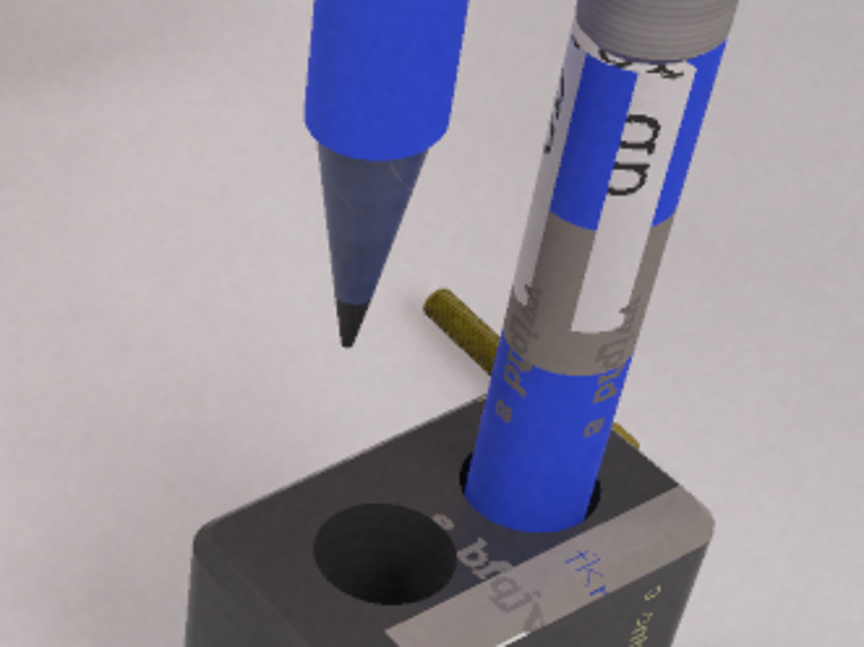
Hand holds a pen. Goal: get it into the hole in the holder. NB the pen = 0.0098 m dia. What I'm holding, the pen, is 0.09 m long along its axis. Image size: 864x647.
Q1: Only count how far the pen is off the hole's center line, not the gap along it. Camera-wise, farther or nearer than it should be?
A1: Farther
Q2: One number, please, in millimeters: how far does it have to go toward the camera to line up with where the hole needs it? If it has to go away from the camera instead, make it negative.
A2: +6.5 mm
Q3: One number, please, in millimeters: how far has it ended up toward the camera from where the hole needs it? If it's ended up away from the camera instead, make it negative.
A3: -6.5 mm
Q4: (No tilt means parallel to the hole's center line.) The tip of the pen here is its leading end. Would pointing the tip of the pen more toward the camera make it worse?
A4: No
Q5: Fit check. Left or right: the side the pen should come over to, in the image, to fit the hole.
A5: Right
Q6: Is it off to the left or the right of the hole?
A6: left
